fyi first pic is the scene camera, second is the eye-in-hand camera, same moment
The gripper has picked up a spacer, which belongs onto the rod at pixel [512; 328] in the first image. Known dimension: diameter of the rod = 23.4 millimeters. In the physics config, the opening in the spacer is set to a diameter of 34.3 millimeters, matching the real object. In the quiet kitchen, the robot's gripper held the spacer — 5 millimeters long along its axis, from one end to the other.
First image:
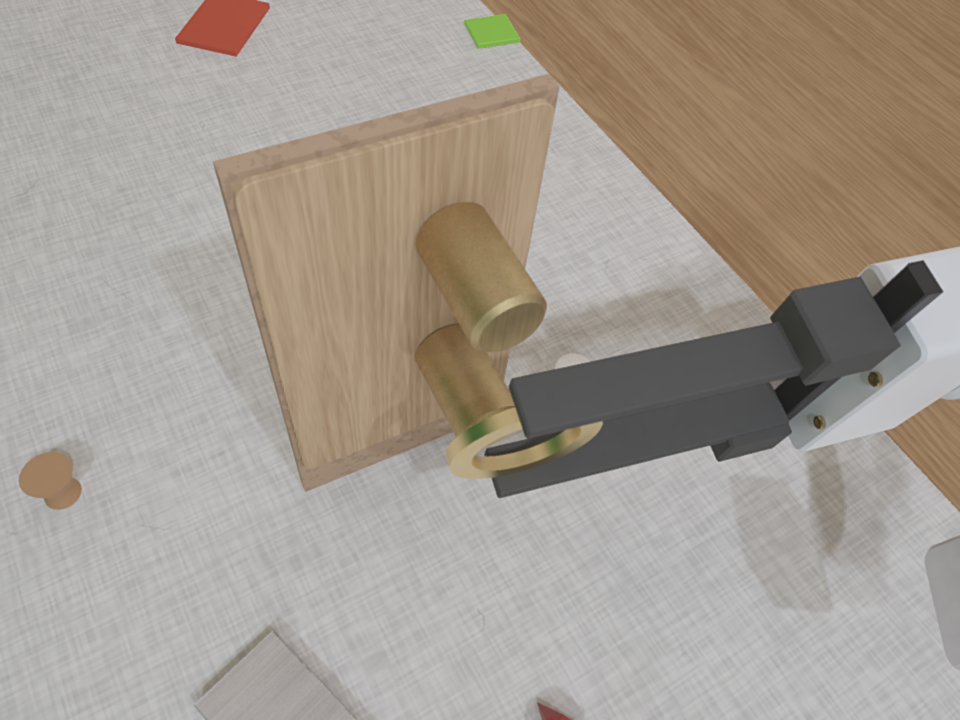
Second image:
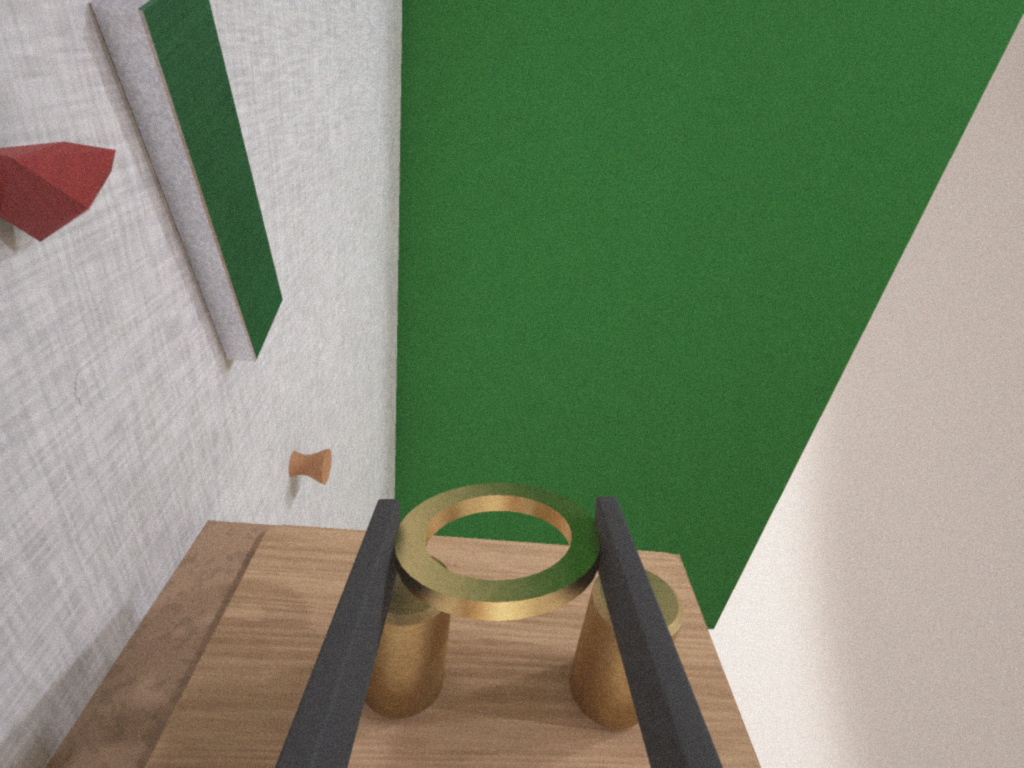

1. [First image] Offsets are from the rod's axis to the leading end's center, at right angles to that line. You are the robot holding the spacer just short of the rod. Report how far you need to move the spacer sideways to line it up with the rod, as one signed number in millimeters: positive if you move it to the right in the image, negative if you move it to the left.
+12.9 mm
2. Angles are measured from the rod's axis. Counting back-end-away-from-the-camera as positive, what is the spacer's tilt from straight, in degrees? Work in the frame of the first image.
2 degrees
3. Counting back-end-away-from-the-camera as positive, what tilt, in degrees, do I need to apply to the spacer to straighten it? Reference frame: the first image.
-2 degrees
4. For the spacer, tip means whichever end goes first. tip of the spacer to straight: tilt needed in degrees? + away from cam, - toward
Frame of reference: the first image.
+2°
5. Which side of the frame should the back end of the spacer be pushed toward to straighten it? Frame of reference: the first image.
Right
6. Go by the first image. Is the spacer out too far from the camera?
Yes
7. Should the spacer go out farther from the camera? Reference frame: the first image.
No
